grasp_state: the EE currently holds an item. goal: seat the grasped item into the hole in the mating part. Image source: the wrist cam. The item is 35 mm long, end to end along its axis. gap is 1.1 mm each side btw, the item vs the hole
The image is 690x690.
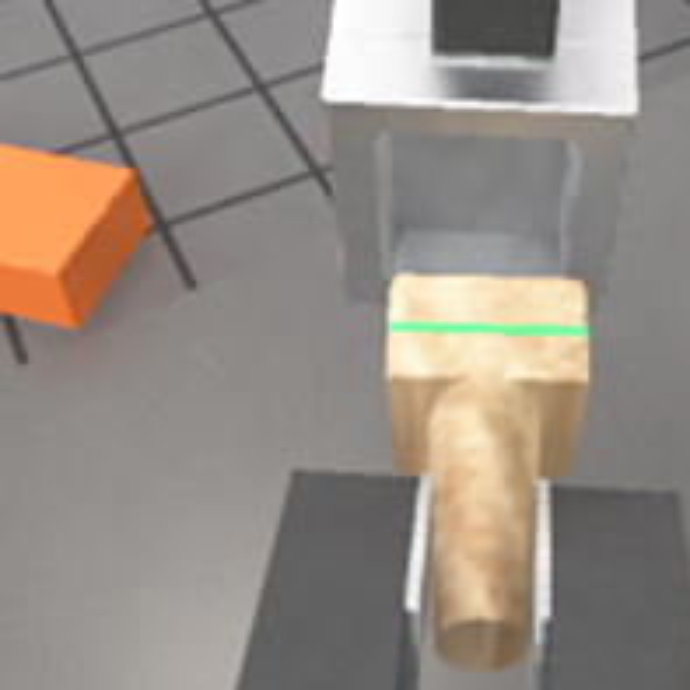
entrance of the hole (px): x=475, y=218
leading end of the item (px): x=485, y=333
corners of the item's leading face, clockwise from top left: x=396, y=275, x=581, y=279, x=562, y=384, x=404, y=380
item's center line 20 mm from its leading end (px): x=483, y=503
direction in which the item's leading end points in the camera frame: [0.03, -0.88, 0.48]
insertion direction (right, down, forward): [0.06, -0.83, 0.56]
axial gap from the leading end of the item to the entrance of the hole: 21 mm
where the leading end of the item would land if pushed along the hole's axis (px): x=492, y=188

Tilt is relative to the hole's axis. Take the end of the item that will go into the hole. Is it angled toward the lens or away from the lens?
Toward the lens

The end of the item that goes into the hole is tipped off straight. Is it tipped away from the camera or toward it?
toward

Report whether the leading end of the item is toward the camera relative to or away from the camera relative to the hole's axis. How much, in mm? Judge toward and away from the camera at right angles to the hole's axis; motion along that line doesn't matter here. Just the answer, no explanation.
7 mm toward

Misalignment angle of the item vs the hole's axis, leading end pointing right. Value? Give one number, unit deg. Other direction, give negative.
-2

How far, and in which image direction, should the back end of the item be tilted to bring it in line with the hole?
2° to the left
